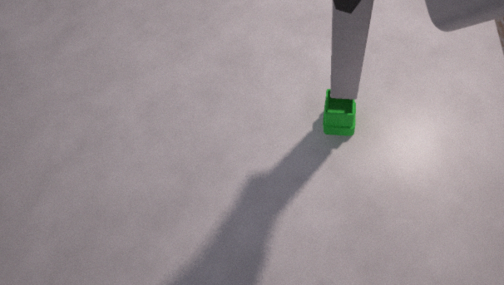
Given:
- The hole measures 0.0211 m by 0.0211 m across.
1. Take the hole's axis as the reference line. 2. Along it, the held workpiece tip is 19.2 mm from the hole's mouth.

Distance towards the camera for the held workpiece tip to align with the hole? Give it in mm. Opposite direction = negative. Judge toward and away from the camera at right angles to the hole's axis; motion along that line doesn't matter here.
+1

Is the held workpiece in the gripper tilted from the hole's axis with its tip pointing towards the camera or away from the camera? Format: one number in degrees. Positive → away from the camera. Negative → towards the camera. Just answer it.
0
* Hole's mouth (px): (339, 101)
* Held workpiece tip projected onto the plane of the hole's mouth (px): (343, 100)

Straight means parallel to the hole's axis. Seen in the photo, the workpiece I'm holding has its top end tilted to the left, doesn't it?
No

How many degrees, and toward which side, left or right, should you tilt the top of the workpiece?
2 degrees, left

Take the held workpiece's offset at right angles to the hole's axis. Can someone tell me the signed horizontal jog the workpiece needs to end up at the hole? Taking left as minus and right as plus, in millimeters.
-3 mm

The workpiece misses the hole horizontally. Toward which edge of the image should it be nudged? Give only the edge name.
left
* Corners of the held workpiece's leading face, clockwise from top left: (331, 76), (357, 77), (356, 99), (330, 97)
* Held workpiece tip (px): (344, 87)

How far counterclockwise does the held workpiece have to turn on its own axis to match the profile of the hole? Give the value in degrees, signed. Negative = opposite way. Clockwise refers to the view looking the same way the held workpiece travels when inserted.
-1
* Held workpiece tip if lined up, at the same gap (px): (340, 88)
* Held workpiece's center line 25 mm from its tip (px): (345, 68)
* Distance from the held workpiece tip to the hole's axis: 3 mm
